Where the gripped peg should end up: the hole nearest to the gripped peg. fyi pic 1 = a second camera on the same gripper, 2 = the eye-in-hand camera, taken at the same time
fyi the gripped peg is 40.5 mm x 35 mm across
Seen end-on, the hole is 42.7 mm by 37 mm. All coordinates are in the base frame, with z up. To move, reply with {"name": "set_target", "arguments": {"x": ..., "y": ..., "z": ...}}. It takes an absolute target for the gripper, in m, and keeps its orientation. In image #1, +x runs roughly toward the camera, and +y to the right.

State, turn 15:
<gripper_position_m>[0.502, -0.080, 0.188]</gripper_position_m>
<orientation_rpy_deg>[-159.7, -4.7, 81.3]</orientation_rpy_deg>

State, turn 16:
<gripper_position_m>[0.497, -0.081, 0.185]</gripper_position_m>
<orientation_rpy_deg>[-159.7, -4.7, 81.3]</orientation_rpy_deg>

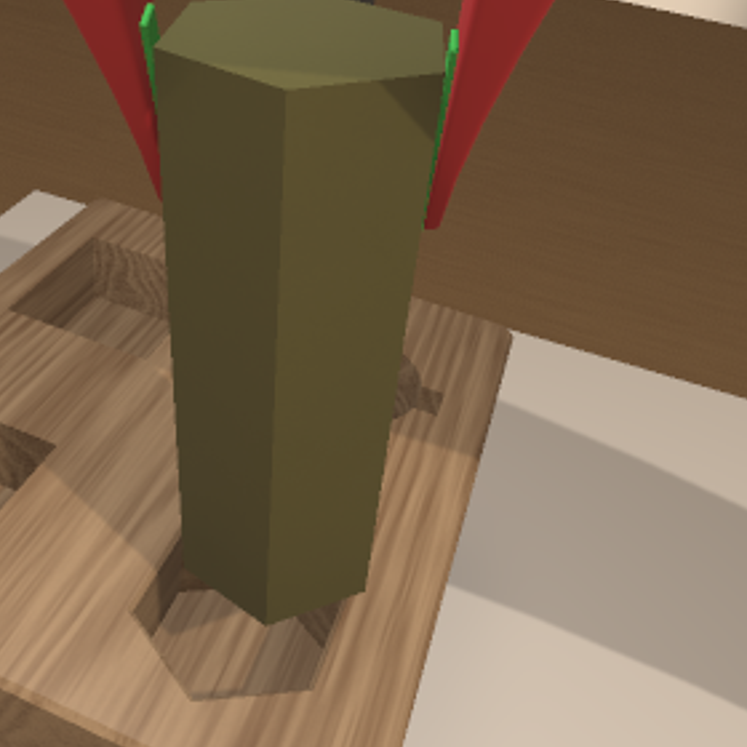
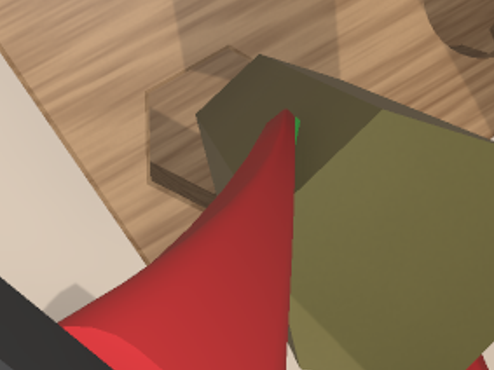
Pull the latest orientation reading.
[-159.7, -4.7, 81.3]
